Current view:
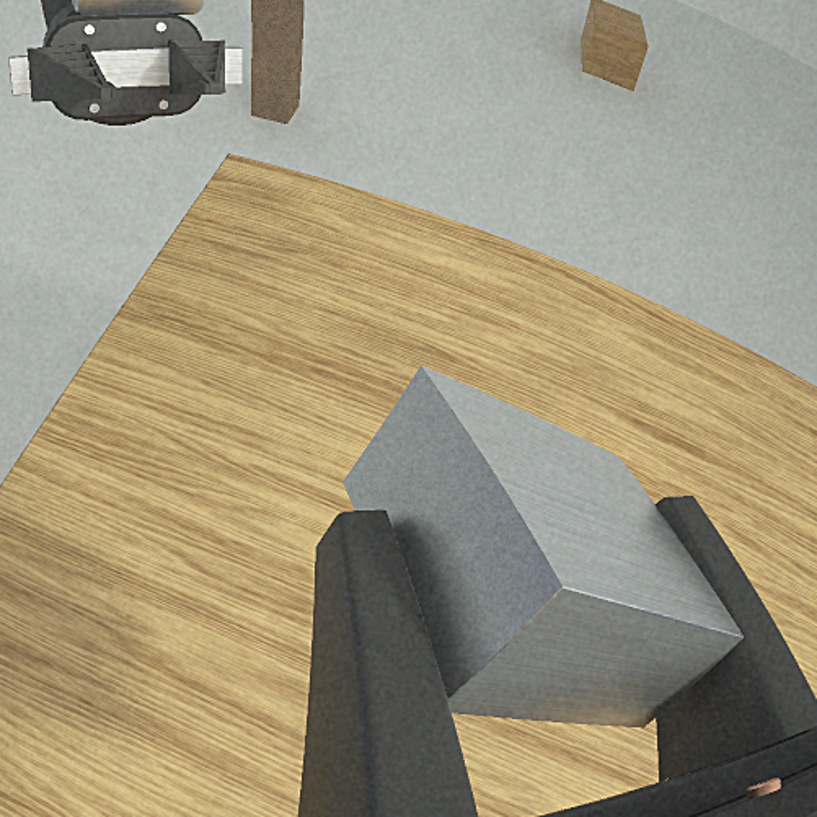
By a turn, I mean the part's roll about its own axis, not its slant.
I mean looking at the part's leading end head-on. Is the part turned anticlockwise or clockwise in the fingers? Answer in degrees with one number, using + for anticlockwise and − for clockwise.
+20
